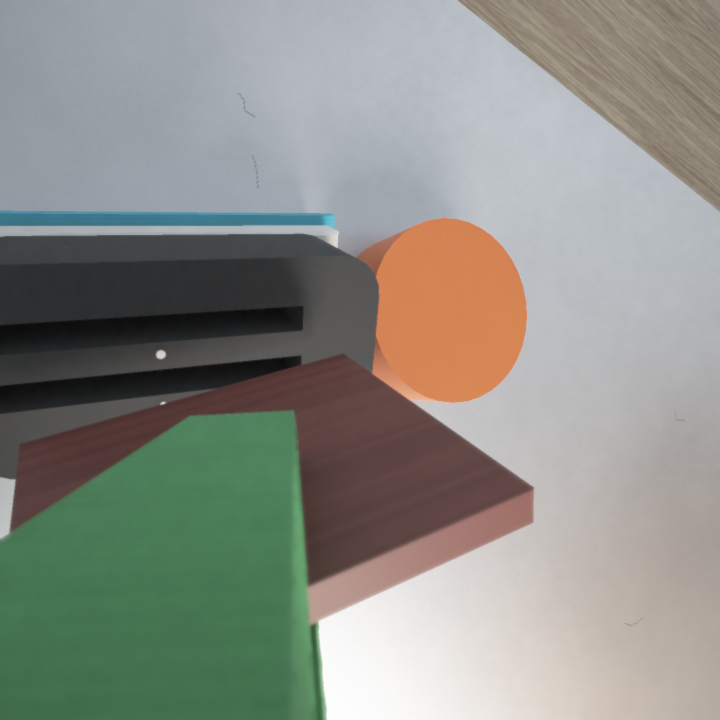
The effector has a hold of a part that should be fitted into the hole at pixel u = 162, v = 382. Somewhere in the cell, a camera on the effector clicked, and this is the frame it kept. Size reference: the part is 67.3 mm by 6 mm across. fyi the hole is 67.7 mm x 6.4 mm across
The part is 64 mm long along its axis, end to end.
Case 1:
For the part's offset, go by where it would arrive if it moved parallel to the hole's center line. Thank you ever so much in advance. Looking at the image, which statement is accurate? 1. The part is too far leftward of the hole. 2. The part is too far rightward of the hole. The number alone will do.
2
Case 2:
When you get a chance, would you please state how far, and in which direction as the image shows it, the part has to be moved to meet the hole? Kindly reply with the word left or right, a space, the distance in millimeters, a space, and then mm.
left 5.4 mm
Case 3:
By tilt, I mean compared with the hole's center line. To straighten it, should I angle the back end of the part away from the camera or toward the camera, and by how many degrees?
Away from the camera, 4 degrees
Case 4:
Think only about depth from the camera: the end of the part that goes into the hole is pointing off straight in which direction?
Away from the camera
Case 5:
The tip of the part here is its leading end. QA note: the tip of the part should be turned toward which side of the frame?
Right
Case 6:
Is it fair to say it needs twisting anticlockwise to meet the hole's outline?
No
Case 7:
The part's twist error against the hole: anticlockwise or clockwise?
The twist error is anticlockwise.
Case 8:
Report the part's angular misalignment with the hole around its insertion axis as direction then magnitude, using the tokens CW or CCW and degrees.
CCW 10
